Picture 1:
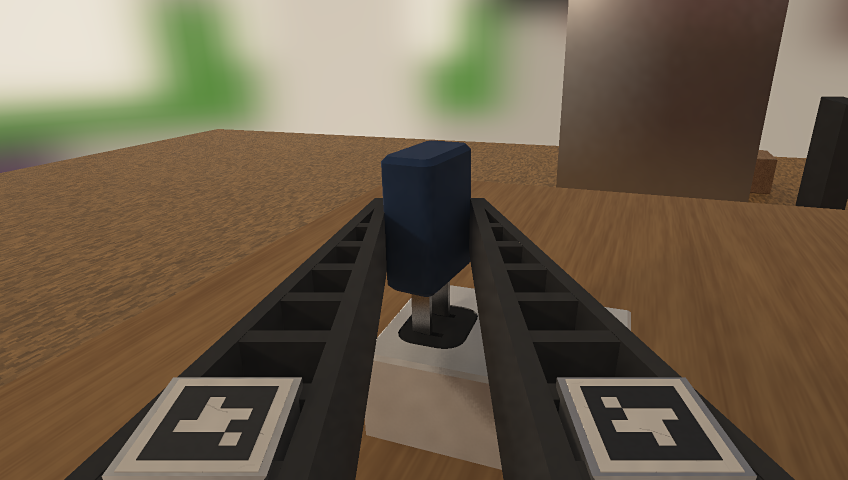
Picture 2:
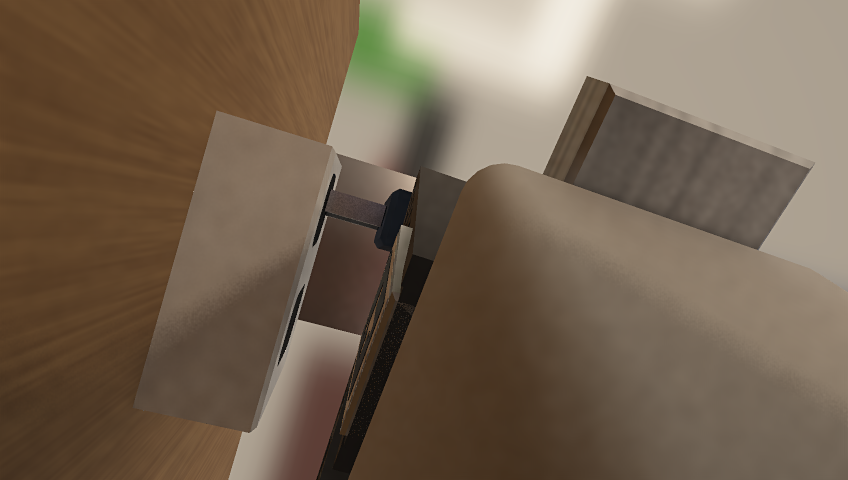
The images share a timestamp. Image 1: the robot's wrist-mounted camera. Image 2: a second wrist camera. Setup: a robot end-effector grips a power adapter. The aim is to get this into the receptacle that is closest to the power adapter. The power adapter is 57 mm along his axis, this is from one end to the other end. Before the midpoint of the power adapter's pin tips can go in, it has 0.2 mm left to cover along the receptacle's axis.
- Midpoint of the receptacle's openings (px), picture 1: (439, 324)
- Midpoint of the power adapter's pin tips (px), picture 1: (431, 323)
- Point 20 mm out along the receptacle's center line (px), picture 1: (438, 267)
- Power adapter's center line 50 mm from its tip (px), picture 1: (428, 173)
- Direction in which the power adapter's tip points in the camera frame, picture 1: [0.02, 0.94, 0.35]
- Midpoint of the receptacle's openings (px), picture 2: (324, 209)
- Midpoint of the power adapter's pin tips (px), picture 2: (327, 202)
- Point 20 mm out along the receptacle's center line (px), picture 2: (389, 228)
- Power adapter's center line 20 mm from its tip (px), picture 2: (392, 221)
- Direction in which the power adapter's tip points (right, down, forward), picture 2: [-0.95, -0.28, -0.15]
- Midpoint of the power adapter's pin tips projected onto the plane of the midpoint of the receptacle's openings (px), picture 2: (326, 202)
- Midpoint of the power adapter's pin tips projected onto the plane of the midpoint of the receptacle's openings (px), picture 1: (431, 324)
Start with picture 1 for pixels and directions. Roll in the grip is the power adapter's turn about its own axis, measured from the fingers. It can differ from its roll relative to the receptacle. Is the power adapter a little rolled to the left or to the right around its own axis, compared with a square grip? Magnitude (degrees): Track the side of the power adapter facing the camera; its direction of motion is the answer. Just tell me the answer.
Left, 28°
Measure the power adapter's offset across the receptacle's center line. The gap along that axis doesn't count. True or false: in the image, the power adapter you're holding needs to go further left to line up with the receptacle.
False
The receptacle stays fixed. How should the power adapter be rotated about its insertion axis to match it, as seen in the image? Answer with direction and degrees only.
counterclockwise 8 degrees
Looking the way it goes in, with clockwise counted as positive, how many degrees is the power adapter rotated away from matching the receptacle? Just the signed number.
+8
